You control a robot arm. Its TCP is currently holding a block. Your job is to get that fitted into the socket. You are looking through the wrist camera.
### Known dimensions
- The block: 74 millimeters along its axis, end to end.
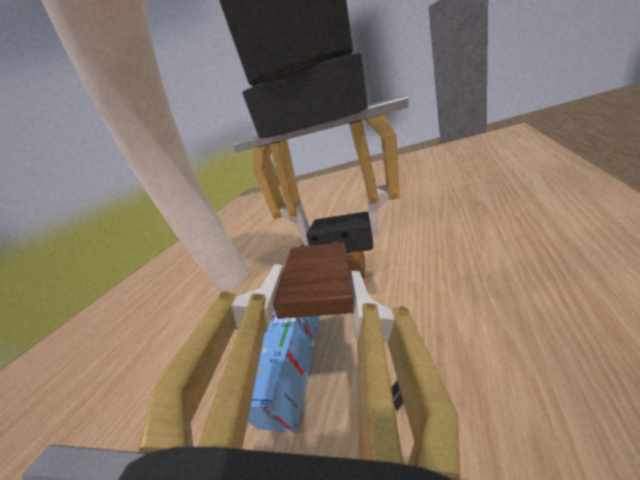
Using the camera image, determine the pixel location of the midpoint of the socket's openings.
[329, 237]
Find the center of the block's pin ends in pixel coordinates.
[318, 245]
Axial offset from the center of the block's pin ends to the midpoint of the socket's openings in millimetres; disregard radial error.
13.3 mm
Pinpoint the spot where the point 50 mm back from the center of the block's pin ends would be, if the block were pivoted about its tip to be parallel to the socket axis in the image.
[304, 283]
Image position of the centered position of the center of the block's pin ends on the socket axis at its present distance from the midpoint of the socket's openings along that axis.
[327, 244]
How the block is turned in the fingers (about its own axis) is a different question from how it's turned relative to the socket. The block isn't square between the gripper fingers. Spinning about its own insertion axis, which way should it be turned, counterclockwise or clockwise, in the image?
clockwise
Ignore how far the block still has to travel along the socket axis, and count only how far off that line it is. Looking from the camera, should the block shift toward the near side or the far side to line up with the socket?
Near side
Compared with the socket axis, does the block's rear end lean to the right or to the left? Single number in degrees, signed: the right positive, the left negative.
7
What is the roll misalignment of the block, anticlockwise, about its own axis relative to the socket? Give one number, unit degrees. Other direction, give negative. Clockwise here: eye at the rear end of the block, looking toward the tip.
-5
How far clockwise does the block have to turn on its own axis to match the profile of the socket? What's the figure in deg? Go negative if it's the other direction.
-5
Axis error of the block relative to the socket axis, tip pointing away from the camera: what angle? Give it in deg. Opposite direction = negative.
5
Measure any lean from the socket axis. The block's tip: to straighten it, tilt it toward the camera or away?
Toward, by 5°.
